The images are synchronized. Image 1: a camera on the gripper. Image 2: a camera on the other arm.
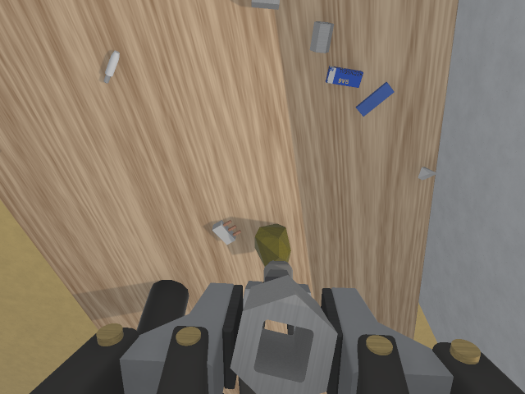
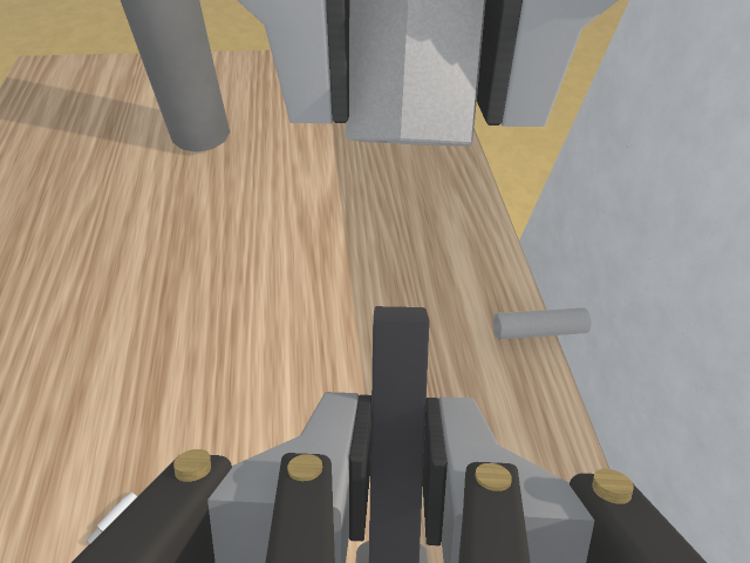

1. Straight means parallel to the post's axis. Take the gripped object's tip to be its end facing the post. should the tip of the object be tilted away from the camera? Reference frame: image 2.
no

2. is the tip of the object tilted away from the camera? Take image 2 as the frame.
yes

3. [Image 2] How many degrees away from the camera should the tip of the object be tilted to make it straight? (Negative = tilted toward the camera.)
-4°

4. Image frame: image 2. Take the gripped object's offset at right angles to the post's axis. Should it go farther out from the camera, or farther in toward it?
Farther out from the camera, 3.1 mm.

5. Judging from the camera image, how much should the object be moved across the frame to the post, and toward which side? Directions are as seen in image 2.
1.0 mm toward the left

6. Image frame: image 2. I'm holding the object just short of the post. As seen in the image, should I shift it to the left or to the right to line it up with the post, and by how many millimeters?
To the left, 1.0 mm

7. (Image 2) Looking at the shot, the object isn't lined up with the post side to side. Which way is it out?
Right

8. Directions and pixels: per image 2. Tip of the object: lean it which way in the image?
Right

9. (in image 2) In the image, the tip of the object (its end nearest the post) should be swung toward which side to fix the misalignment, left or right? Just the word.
right

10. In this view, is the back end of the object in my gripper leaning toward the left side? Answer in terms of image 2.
No
